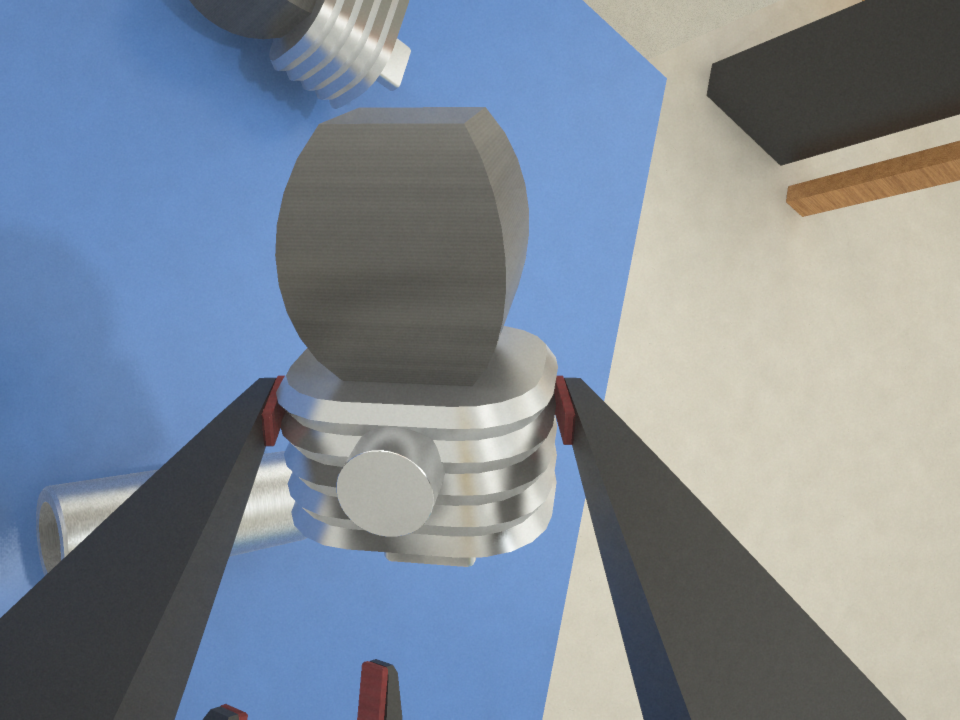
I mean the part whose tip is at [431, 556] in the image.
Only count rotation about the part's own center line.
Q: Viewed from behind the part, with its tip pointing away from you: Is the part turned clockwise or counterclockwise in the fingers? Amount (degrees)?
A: 11.4° clockwise
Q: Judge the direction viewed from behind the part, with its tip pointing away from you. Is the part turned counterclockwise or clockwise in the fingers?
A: clockwise
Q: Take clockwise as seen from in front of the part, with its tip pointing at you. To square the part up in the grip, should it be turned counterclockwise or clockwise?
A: clockwise
